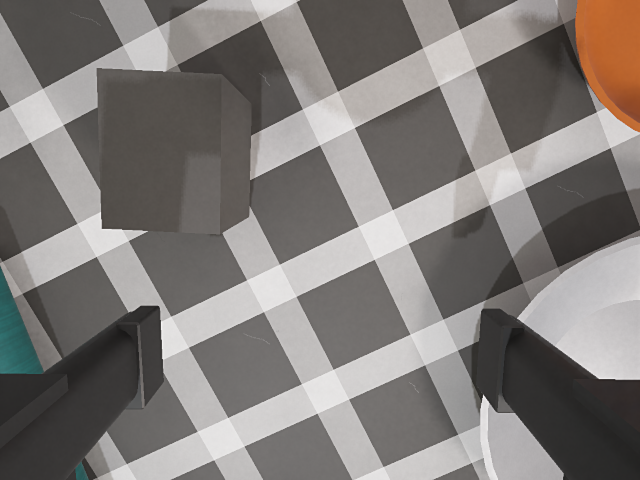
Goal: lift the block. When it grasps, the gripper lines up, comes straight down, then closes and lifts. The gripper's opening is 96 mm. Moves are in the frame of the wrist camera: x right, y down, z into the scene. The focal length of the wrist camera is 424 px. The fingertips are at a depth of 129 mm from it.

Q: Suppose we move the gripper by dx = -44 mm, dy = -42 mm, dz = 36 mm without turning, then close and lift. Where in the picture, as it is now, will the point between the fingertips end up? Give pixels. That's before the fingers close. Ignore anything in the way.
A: (206, 215)

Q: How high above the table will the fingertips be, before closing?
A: 18 mm

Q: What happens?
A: It's held firmly, and lifts cleanly.

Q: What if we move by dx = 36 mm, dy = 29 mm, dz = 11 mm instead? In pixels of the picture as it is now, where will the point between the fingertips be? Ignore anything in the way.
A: (428, 425)

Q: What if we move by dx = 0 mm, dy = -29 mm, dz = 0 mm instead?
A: (320, 251)
